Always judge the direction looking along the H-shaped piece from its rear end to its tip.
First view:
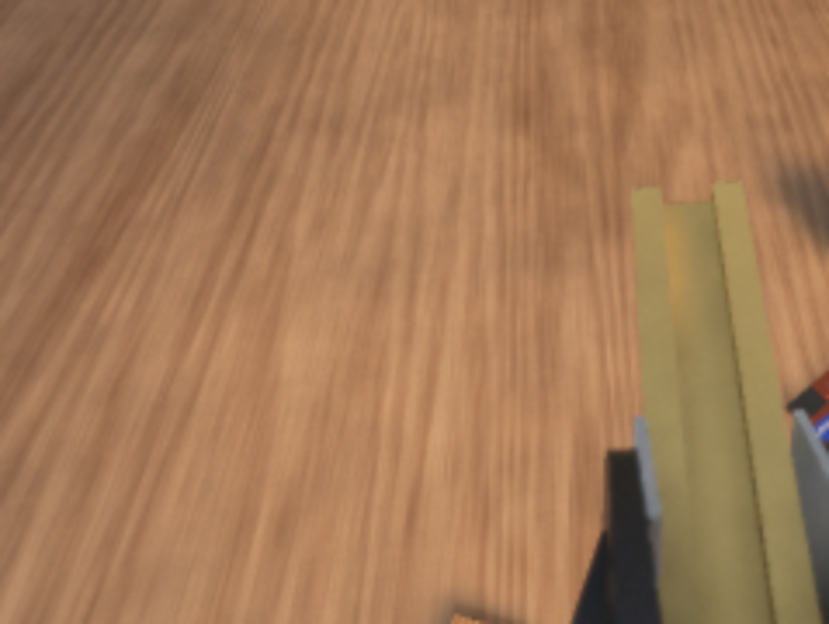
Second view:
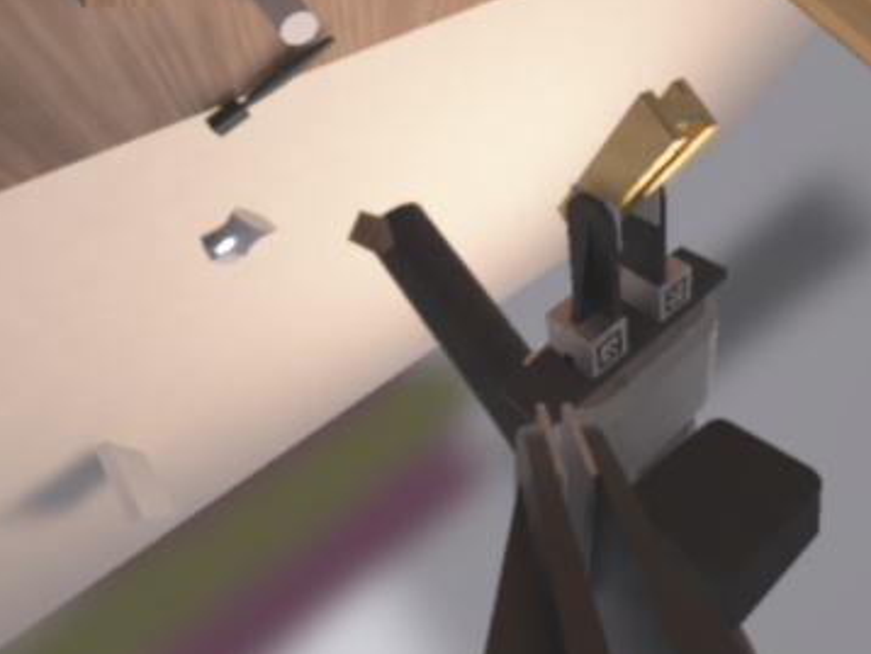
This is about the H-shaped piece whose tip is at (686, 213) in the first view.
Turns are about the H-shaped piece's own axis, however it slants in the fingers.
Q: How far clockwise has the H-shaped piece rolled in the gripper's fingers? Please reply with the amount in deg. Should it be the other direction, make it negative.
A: -7
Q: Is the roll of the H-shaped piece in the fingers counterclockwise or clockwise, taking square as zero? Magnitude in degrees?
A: 7° counterclockwise
